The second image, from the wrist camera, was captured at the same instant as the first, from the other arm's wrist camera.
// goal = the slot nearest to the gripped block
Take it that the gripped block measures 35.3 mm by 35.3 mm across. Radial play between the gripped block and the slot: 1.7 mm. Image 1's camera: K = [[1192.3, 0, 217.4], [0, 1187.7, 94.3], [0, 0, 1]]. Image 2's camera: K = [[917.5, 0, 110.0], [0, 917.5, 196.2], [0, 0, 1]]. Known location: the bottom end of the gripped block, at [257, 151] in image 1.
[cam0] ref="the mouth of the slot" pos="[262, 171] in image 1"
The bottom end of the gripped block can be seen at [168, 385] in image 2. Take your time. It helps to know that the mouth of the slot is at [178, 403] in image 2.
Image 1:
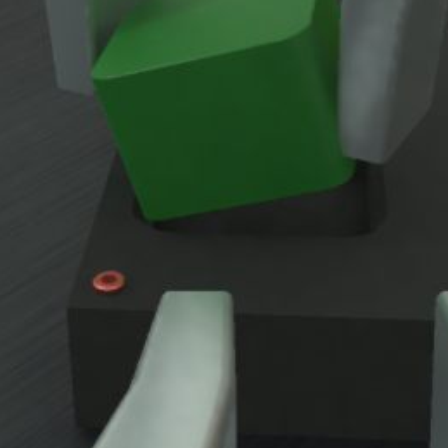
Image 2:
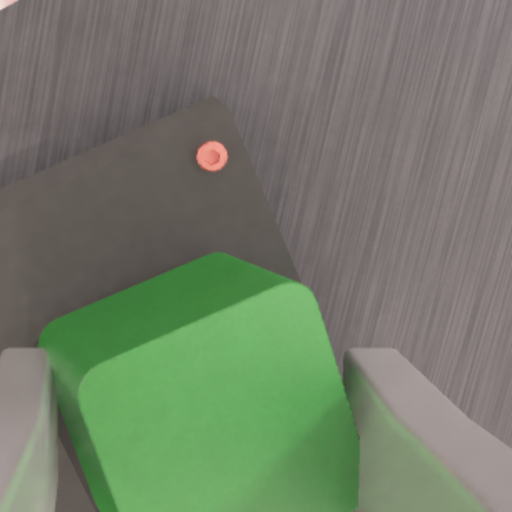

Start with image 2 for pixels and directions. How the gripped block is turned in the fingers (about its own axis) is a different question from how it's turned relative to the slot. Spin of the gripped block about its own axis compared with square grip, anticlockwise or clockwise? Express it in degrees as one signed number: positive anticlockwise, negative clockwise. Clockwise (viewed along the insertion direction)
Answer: +19.7
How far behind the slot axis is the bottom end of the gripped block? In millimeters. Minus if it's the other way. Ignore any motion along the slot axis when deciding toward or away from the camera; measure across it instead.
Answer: -7
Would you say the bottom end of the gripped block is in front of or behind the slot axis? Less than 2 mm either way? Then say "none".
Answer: In front
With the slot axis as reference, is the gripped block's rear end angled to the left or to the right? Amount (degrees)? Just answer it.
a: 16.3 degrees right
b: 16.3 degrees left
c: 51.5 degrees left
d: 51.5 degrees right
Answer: a
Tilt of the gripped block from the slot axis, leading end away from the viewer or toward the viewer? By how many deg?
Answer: Away, 3.8 degrees
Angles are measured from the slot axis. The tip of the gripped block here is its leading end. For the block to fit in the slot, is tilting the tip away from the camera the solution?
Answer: No
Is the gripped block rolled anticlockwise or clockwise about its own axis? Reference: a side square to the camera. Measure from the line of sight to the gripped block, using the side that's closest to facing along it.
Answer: Clockwise
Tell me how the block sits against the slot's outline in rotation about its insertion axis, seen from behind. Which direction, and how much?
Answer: Clockwise, 5.1 degrees
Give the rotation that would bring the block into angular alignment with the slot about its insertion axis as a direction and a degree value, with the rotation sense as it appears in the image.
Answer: anticlockwise 5.1 deg
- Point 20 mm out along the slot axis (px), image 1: [262, 68]
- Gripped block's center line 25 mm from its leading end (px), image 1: [213, 19]
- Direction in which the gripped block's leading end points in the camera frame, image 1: [0.30, 0.87, 0.39]
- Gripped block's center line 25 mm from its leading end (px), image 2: [230, 439]
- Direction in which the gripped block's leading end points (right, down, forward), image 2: [-0.27, -0.10, 0.96]
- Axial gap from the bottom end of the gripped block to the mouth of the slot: 8 mm
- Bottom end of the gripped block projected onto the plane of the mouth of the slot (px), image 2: [165, 366]
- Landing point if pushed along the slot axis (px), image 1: [257, 190]
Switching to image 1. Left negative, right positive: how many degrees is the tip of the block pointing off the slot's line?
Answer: 16.7°
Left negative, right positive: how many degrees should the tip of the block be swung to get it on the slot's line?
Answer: -16.7°
